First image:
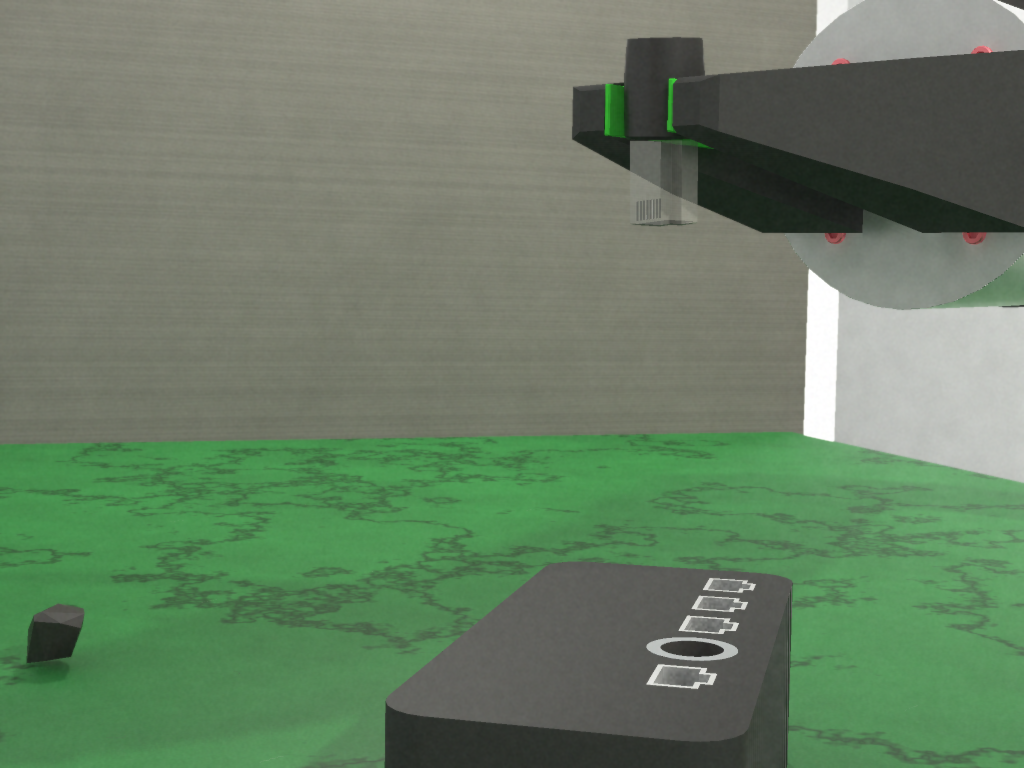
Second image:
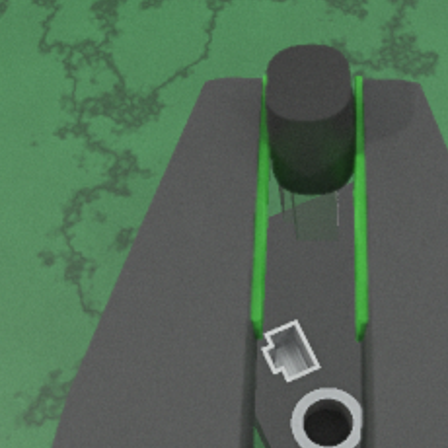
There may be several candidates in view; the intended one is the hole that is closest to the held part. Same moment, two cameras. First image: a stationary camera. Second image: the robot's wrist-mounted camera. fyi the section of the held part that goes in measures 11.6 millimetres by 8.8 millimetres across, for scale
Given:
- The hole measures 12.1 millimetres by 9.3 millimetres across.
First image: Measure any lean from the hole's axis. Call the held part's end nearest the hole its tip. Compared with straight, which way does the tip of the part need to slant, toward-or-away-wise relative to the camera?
Toward the camera
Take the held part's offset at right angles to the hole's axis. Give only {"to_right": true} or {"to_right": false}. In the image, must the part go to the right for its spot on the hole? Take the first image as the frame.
{"to_right": true}
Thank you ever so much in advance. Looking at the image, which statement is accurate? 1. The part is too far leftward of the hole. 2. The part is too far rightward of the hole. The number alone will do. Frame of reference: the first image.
1
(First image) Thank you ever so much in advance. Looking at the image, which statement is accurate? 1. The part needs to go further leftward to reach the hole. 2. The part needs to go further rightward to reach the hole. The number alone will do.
2
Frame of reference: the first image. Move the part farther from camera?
No
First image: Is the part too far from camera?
Yes
